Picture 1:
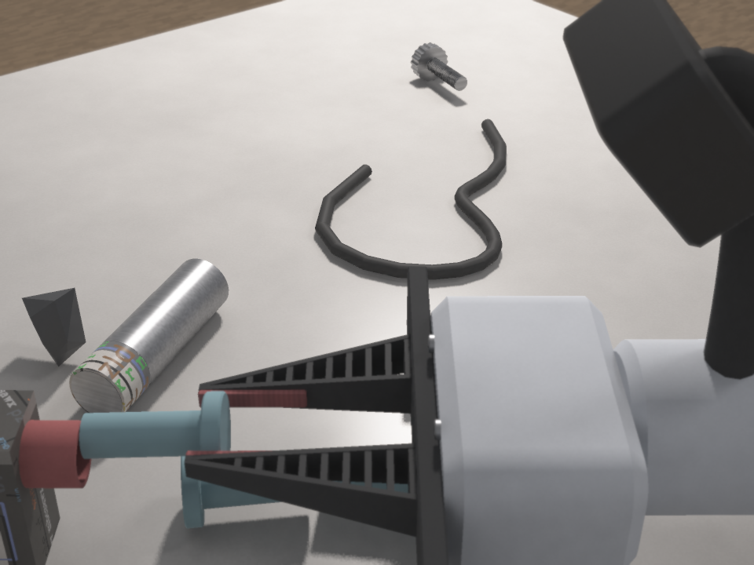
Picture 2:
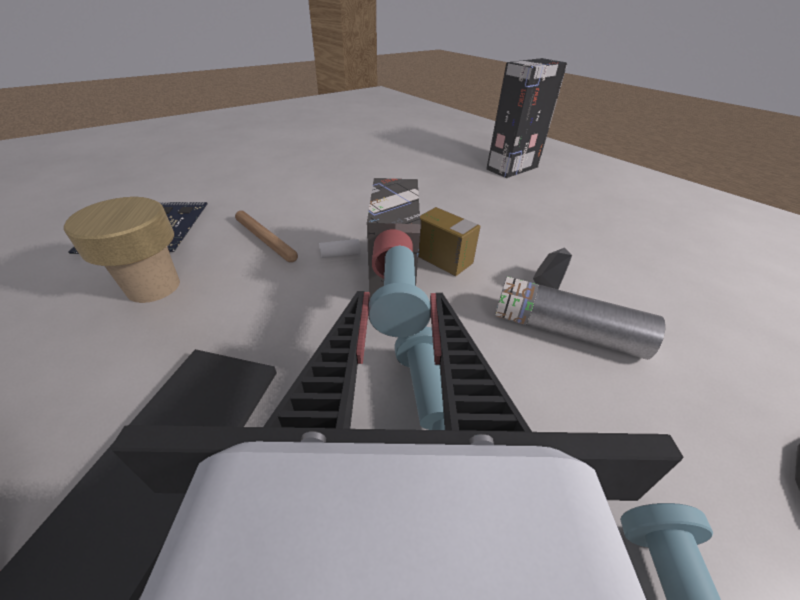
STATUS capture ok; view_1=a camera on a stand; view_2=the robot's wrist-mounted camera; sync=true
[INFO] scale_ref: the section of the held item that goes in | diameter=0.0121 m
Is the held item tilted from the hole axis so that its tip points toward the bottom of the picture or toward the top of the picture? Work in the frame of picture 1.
Down
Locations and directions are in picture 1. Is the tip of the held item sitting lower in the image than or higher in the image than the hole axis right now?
Higher
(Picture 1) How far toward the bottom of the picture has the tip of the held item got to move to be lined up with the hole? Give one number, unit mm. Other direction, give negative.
+5
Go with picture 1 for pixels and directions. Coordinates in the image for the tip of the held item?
[85, 435]
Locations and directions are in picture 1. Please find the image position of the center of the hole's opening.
[83, 454]
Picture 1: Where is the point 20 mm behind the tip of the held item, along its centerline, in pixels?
[160, 434]
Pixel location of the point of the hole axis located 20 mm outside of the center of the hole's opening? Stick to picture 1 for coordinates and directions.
[159, 455]
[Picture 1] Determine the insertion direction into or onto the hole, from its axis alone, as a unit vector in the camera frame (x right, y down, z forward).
[-1.00, -0.01, -0.01]
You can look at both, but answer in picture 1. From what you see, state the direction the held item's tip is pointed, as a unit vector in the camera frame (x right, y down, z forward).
[-1.00, 0.02, 0.00]
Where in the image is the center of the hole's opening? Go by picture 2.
[392, 264]
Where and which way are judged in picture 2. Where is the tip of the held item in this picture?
[399, 257]
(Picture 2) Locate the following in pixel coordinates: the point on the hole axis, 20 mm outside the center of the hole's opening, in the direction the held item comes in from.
[391, 294]
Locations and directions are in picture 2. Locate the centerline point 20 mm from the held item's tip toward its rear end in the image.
[399, 286]
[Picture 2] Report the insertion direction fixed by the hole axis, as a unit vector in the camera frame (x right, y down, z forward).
[0.01, -0.66, 0.75]
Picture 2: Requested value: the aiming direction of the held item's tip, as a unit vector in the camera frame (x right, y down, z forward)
[0.00, -0.63, 0.77]
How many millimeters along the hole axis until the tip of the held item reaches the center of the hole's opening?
0 mm
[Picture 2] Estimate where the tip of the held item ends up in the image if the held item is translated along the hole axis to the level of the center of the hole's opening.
[399, 257]
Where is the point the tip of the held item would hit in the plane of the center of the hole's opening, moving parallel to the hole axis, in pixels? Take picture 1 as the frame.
[84, 435]
